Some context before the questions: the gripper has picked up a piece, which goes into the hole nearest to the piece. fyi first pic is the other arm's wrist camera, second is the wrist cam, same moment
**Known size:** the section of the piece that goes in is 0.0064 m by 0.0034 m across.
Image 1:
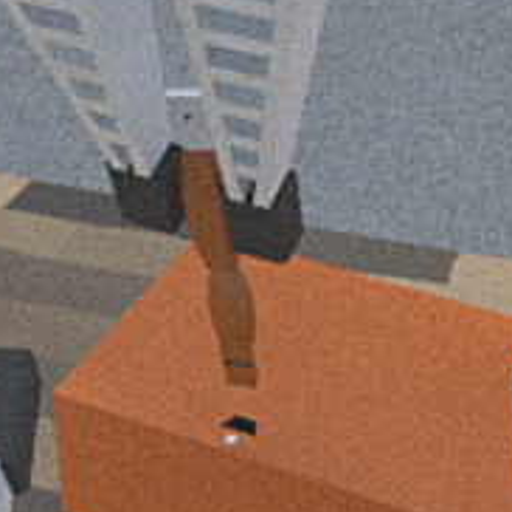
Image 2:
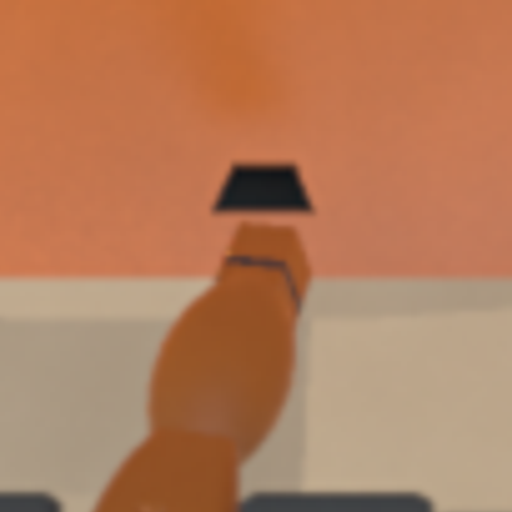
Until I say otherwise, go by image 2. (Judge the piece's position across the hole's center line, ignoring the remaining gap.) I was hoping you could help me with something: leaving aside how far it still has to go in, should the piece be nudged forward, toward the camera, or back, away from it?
back
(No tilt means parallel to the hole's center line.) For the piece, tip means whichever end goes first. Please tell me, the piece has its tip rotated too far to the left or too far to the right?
Too far to the right.
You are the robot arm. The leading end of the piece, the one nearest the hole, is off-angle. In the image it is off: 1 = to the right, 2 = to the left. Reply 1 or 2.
1
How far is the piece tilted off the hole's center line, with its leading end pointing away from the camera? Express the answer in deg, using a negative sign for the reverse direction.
+2
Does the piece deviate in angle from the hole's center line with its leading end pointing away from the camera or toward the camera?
Away
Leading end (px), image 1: (246, 381)
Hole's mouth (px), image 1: (241, 424)
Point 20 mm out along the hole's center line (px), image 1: (245, 340)
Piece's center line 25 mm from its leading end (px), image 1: (223, 263)
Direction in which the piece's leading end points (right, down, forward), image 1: [0.15, 0.85, 0.50]
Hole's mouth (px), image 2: (263, 188)
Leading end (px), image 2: (268, 244)
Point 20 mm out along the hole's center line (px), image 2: (274, 348)
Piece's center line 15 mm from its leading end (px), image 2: (225, 367)
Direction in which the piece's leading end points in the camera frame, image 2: [0.22, -0.56, 0.80]
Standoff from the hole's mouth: 9.5 mm
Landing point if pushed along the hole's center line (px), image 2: (262, 172)
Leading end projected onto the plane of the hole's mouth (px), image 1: (244, 420)
